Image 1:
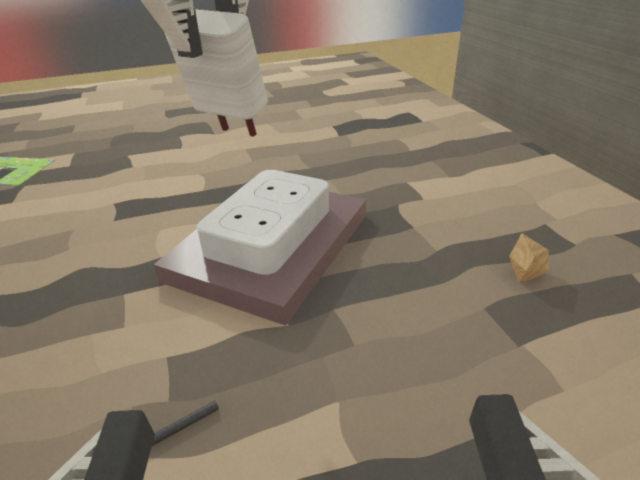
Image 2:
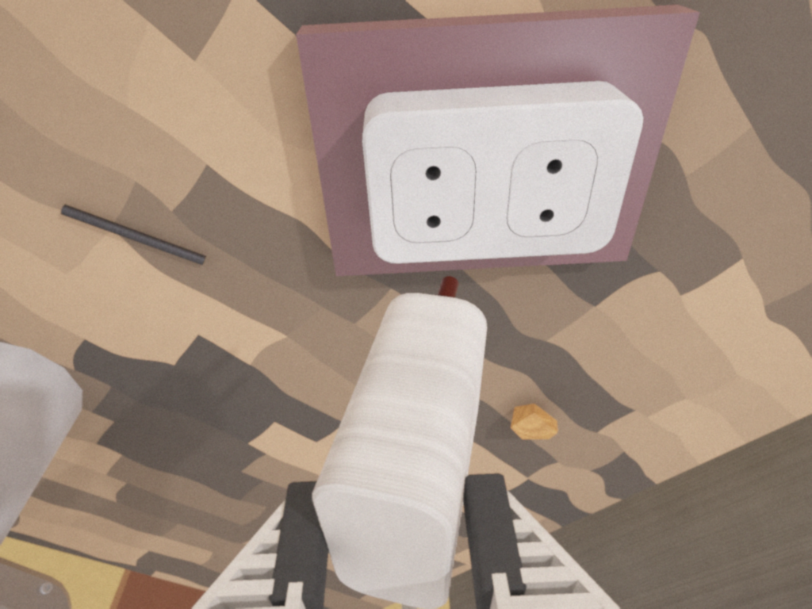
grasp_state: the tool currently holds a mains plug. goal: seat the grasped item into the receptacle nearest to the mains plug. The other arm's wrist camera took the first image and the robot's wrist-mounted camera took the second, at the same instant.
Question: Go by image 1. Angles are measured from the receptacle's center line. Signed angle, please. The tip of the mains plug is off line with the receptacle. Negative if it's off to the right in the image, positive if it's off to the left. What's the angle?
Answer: -8°

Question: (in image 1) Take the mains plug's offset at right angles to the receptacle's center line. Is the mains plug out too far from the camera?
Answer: No

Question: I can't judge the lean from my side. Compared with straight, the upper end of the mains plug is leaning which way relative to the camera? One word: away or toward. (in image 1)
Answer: toward

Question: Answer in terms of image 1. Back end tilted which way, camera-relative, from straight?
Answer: Toward the camera.

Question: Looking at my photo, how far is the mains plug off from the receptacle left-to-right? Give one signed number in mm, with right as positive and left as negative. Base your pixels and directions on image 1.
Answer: +1 mm

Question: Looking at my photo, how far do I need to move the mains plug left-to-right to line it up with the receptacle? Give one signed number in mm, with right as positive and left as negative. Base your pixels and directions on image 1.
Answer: -1 mm

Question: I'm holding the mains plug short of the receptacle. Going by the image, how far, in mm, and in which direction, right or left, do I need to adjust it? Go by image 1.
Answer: 1 mm, left
